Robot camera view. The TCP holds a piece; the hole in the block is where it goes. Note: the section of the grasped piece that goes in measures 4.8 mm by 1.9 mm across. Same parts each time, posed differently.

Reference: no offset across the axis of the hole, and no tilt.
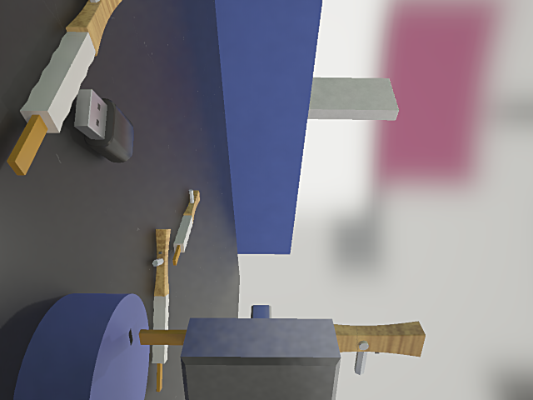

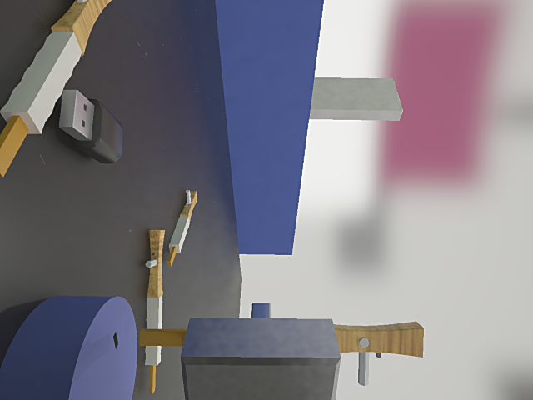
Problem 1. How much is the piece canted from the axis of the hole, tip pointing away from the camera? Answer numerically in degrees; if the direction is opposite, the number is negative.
0
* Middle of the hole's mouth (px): (115, 340)

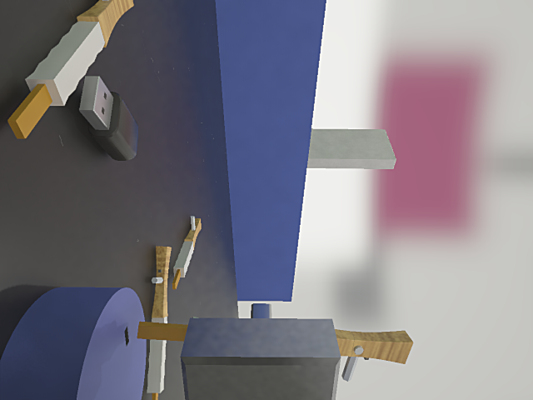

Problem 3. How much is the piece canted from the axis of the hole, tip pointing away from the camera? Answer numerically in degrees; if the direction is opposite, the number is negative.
-13

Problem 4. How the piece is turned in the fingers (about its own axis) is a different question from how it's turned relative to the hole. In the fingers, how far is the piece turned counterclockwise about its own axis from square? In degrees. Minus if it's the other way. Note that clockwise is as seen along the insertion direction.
-5
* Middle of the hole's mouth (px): (126, 336)
